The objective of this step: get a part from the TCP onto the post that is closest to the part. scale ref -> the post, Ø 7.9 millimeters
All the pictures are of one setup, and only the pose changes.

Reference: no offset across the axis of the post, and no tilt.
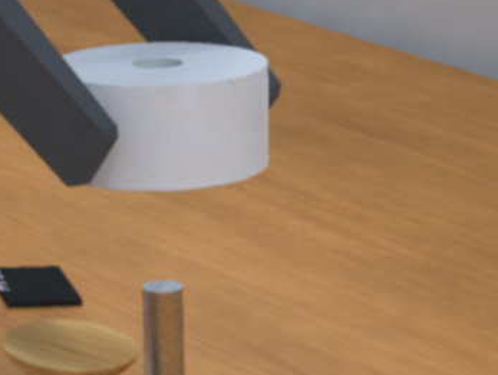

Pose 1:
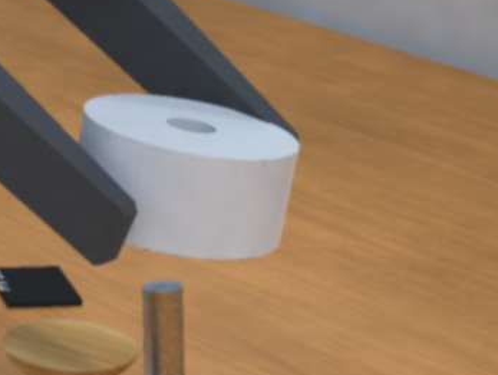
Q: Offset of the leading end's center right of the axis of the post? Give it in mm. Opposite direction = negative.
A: 2.3
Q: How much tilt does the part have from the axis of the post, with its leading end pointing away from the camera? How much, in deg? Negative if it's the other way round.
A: 1
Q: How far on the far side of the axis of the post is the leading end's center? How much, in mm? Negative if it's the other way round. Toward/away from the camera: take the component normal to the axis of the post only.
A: 0.9
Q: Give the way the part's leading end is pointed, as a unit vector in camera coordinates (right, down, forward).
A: [-0.17, 0.95, 0.26]
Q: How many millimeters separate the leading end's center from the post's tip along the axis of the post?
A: 12.5 mm

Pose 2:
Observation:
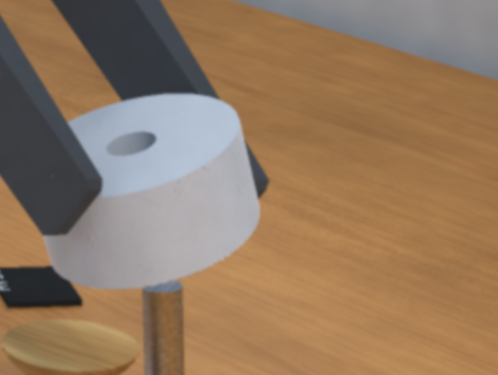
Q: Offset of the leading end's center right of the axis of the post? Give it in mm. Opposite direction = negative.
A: -1.3
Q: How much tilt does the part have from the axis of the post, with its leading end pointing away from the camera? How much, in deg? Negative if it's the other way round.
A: 11
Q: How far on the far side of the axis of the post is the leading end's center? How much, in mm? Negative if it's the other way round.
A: 0.4
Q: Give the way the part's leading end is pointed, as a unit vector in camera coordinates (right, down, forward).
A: [0.23, 0.88, 0.42]
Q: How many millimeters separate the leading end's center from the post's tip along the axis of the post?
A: 10.6 mm

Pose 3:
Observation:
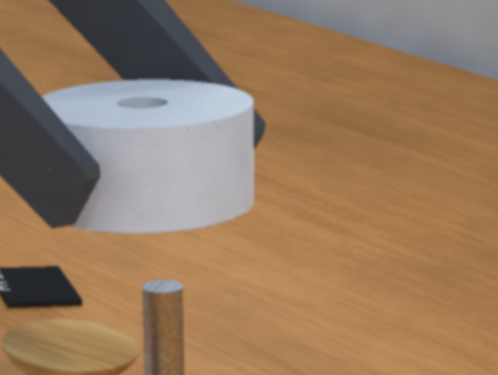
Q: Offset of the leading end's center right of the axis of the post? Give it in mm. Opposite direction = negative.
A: -3.0
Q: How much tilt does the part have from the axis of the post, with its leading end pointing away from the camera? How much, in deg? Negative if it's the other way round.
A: 0
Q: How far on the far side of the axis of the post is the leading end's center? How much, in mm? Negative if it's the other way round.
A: -3.1
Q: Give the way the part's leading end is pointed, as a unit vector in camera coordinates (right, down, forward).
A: [0.03, 0.97, 0.24]
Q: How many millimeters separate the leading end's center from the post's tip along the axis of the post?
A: 17.6 mm

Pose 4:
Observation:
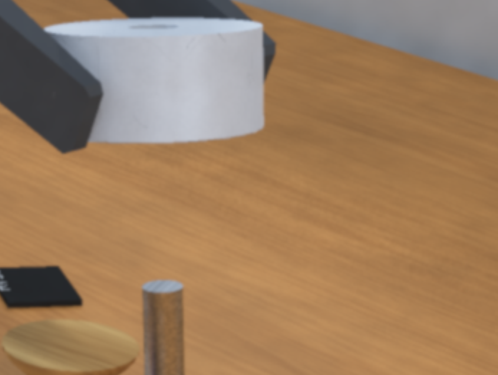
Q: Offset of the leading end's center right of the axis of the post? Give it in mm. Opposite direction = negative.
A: -0.7
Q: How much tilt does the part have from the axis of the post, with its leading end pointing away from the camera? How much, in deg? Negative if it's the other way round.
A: -6
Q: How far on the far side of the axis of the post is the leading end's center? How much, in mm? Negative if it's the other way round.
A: 3.5
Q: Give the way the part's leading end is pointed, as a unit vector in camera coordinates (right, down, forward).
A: [0.02, 0.99, 0.15]
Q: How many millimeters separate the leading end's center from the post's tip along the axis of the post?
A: 30.5 mm

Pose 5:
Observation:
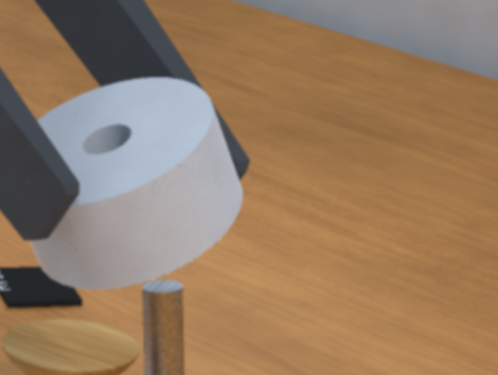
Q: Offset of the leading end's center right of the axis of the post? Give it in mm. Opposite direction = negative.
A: -4.2
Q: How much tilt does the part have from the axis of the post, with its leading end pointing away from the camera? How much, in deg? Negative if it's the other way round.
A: 17
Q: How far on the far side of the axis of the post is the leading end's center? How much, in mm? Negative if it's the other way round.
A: 0.0
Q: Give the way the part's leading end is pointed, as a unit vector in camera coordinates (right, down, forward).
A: [0.31, 0.81, 0.49]
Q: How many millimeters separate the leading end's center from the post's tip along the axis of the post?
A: 13.0 mm

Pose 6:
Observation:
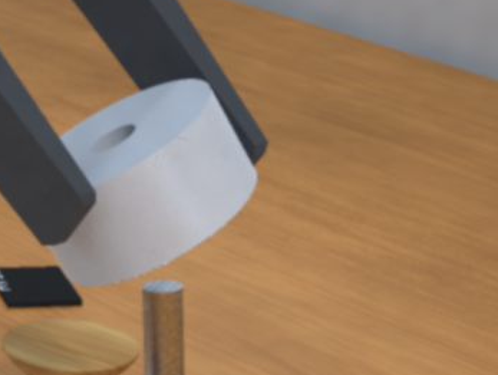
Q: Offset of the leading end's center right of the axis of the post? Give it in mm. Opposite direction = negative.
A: 0.0
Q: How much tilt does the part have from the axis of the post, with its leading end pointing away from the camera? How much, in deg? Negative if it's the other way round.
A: 6
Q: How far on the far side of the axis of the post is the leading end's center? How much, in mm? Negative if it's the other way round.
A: 0.0
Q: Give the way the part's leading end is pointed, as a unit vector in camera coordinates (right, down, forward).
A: [0.47, 0.83, 0.31]
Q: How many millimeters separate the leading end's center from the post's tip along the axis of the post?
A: 12.7 mm

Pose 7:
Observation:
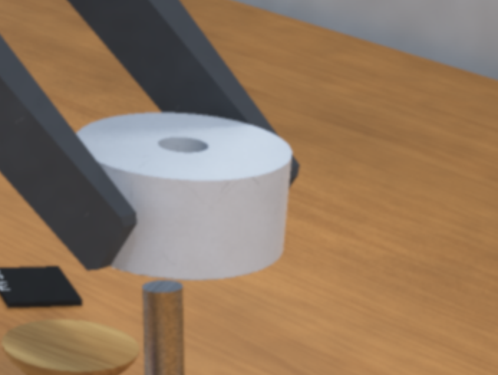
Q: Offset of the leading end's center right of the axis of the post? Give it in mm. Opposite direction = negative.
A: 2.9
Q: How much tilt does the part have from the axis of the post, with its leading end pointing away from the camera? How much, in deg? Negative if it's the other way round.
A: 4
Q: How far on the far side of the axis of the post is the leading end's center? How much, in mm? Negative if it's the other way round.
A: 2.7
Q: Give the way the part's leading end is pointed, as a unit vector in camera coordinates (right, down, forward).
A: [-0.06, 0.95, 0.31]
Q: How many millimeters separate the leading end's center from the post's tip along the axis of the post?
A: 8.4 mm
